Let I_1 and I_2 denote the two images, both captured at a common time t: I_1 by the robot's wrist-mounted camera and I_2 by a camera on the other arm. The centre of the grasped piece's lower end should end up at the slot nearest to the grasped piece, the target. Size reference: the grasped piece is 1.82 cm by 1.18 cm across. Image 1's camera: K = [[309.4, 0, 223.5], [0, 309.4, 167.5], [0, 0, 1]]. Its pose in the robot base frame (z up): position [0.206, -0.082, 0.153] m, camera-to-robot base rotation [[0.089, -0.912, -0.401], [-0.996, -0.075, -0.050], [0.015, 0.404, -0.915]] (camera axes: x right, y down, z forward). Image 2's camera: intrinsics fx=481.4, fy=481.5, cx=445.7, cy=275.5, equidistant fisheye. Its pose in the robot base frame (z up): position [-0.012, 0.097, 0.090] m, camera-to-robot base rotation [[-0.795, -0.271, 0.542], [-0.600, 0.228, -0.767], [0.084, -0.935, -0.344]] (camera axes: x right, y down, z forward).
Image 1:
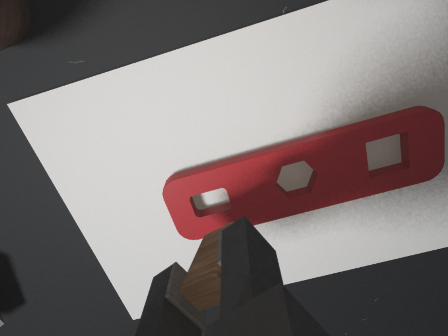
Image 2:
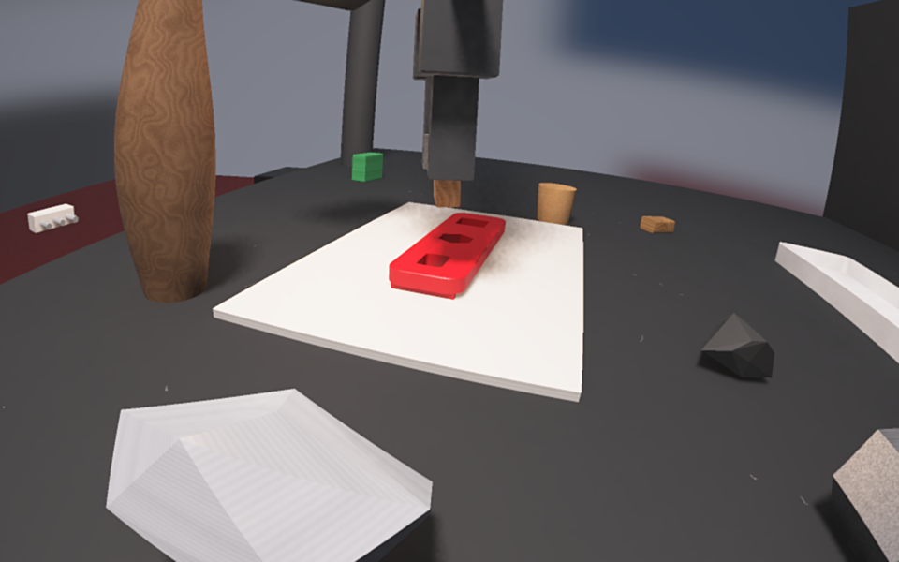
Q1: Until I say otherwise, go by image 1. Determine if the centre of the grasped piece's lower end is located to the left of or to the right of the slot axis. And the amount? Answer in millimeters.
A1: 7.4 mm right
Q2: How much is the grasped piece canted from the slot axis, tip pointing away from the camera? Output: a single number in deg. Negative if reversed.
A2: -5
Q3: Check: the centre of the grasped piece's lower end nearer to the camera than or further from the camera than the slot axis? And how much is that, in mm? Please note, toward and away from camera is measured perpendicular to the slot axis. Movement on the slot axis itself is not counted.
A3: 0.2 mm nearer
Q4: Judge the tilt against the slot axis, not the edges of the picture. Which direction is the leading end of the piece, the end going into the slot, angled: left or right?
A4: right
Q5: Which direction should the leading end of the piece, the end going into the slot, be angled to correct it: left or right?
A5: left
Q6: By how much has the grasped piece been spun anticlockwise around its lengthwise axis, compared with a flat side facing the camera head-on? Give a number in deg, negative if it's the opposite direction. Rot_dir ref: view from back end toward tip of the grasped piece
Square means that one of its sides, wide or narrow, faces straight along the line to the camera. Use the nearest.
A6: -36
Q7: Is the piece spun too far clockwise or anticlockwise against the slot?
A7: anticlockwise
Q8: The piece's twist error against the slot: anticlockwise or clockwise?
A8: The twist error is anticlockwise.
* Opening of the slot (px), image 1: (210, 203)
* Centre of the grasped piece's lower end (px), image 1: (226, 238)
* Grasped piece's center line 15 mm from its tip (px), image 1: (217, 264)
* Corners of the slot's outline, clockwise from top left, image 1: (188, 197), (225, 187), (232, 208), (196, 218)
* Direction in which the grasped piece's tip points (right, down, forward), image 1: [0.24, -0.46, 0.86]
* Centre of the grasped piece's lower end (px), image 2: (446, 199)
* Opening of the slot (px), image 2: (433, 260)
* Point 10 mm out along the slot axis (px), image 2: (435, 240)
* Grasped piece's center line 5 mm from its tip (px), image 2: (446, 189)
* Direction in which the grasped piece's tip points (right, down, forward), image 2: [-0.01, 0.82, 0.57]
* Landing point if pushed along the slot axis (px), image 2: (441, 256)
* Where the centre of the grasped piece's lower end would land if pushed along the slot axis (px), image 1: (224, 202)
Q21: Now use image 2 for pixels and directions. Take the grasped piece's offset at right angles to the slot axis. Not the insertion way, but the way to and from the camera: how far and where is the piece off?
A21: 6.3 mm too far from the camera
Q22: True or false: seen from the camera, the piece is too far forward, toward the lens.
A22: False
